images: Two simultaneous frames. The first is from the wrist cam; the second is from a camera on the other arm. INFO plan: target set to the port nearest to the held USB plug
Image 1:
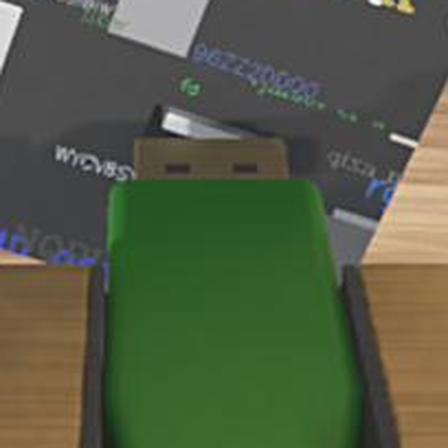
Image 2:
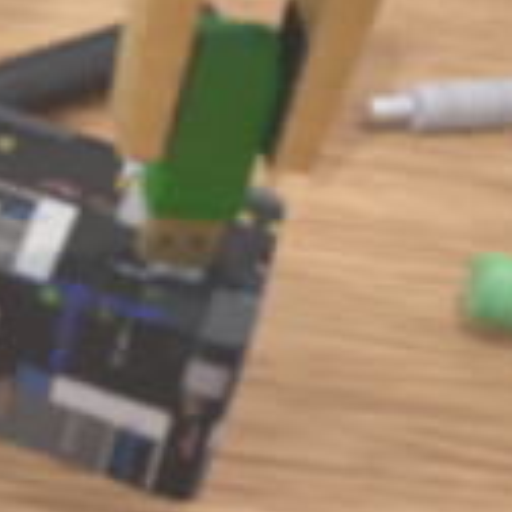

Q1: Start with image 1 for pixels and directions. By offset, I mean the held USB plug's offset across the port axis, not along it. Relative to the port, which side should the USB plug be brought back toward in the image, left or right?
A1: Right
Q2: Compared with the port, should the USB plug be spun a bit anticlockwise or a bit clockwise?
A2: clockwise
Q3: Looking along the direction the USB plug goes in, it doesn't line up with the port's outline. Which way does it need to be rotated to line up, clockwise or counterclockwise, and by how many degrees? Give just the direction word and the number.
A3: clockwise 20
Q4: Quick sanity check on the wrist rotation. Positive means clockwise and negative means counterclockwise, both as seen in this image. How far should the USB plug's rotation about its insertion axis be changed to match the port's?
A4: 20°
